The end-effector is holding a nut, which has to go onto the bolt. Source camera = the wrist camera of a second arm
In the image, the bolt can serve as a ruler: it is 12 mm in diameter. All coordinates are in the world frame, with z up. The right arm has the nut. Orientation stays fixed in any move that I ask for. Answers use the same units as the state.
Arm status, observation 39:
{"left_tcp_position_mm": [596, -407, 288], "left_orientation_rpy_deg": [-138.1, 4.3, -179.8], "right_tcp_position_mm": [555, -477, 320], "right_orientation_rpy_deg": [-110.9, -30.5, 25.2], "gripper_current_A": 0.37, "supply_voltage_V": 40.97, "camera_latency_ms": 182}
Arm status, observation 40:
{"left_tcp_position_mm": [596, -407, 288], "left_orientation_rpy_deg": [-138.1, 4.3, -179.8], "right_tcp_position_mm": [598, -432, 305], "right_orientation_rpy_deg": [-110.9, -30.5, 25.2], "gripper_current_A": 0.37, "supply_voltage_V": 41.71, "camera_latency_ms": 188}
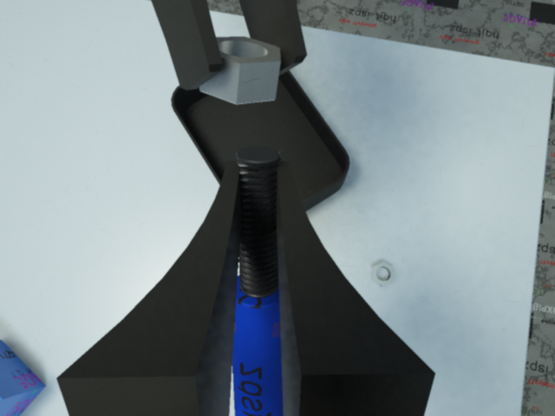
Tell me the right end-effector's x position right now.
598 mm
